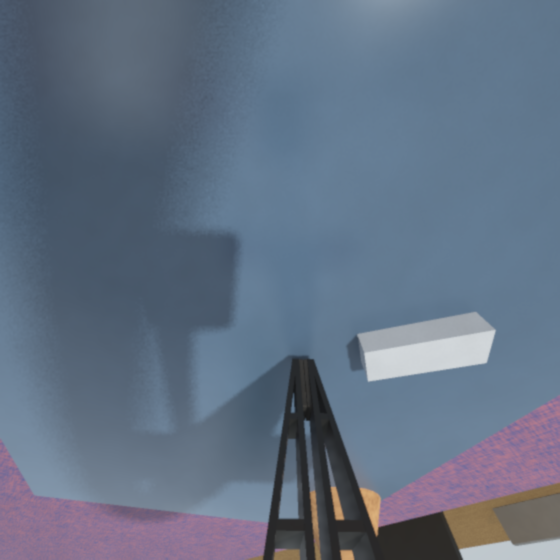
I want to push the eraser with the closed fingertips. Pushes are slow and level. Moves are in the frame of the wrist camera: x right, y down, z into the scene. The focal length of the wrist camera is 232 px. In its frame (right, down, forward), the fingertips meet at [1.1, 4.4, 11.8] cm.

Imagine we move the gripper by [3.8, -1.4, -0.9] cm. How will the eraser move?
It slides, and turns clockwise by about 15° (seen from above).
